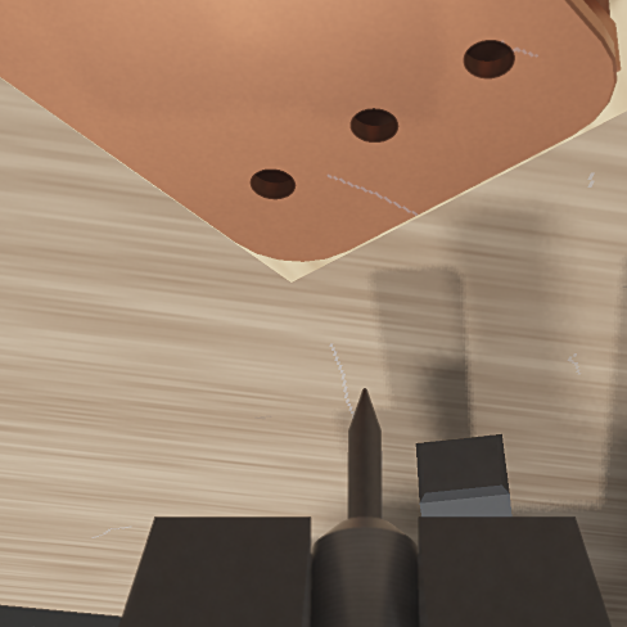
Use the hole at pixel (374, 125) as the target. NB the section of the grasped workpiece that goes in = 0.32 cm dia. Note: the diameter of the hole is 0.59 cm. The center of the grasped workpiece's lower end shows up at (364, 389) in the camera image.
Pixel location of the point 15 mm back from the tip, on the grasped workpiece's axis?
(364, 526)

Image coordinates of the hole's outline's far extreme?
(373, 142)

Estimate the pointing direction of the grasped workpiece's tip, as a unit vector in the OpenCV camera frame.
[0.00, -0.84, 0.54]

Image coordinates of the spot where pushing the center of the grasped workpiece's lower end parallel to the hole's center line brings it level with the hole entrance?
(375, 85)

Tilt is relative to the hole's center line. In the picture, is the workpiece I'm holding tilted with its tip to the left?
Yes

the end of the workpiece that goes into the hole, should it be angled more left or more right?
right

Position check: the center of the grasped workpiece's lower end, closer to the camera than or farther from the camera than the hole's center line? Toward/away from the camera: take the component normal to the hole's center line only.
closer

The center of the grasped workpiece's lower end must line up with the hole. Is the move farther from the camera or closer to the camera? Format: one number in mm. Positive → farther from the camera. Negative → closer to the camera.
+6.6
